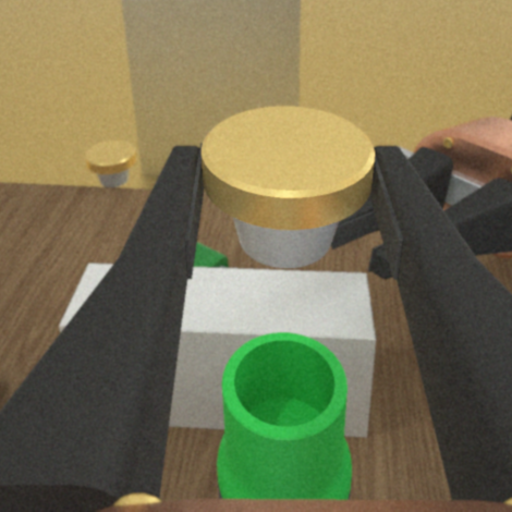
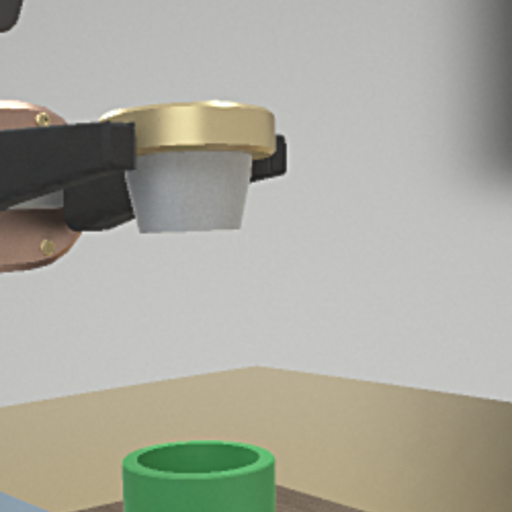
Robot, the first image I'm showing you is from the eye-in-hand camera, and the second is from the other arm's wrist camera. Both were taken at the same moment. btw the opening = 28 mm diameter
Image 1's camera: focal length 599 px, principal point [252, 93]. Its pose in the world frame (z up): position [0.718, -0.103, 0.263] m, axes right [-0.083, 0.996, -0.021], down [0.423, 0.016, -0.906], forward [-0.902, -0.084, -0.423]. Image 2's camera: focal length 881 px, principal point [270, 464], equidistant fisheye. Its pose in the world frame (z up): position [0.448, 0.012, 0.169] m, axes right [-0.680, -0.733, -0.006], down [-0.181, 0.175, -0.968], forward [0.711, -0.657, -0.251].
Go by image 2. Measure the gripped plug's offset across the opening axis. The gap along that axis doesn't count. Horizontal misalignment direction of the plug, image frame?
left

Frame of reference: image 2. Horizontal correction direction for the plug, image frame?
right

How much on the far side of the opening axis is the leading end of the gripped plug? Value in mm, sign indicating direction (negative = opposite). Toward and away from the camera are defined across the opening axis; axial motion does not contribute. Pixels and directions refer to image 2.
0.8

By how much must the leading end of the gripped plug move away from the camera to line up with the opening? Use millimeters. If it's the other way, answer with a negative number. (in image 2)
-0.8

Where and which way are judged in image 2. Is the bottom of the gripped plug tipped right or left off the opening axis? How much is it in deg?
Right, 1°
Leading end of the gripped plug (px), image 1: [285, 236]
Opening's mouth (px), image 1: [284, 380]
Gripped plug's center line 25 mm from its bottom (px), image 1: [287, 146]
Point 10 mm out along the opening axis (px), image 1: [284, 354]
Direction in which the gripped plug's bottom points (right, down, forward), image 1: [0.00, 0.90, 0.44]
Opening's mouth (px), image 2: [198, 457]
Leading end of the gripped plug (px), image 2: [190, 231]
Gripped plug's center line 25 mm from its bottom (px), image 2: [186, 118]
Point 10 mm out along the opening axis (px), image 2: [197, 413]
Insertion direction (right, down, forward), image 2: [0.01, 0.97, 0.25]
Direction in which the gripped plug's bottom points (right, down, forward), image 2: [0.03, 0.97, 0.25]
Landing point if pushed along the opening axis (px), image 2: [194, 456]
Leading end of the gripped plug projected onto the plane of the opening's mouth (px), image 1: [284, 383]

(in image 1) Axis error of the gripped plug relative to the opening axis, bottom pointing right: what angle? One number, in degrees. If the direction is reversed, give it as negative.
-1
